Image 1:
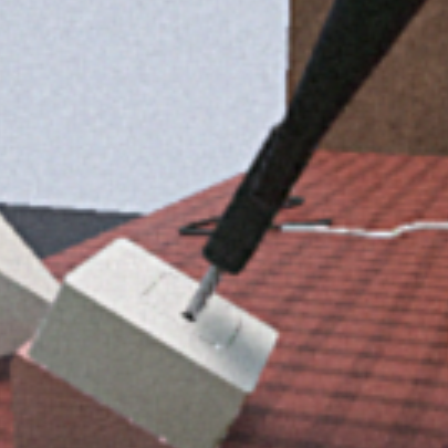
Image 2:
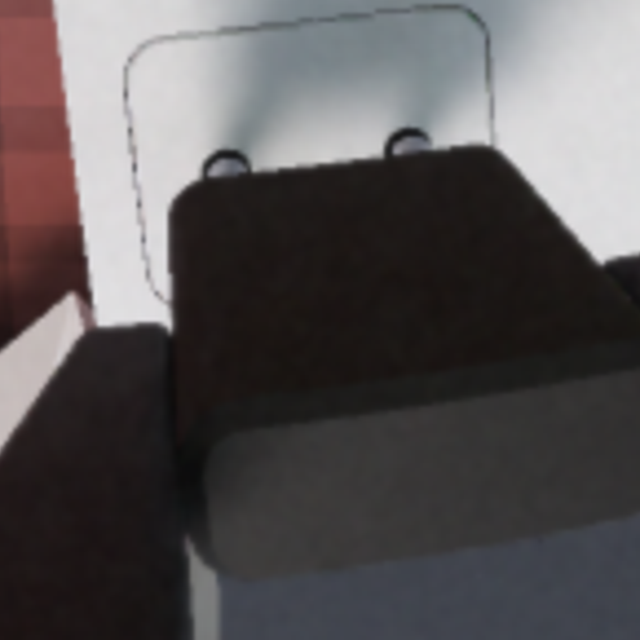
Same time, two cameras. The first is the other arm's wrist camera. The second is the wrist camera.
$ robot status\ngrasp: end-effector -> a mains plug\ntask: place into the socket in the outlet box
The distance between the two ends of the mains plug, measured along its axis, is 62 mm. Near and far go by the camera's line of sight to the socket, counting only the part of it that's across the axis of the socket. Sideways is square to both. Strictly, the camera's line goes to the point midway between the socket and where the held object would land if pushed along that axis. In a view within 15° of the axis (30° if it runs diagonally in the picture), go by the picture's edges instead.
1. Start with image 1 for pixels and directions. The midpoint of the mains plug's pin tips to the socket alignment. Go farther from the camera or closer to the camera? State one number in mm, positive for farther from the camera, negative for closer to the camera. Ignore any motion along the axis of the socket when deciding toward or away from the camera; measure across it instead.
0.1

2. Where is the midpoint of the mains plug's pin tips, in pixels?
(197, 305)

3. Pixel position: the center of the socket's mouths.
(194, 309)

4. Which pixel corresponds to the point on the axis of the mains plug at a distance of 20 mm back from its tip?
(228, 251)

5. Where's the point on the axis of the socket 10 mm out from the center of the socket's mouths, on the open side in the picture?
(210, 283)

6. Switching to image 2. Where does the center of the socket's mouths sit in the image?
(317, 162)

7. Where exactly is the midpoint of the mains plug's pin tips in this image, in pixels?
(320, 166)

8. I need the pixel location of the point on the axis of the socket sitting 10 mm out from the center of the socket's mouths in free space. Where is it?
(330, 194)

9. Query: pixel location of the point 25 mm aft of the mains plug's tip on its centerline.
(357, 256)

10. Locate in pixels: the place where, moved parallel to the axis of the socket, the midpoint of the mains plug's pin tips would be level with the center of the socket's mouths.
(318, 161)

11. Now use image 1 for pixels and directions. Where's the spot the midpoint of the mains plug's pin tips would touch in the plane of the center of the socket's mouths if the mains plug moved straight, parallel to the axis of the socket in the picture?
(194, 309)
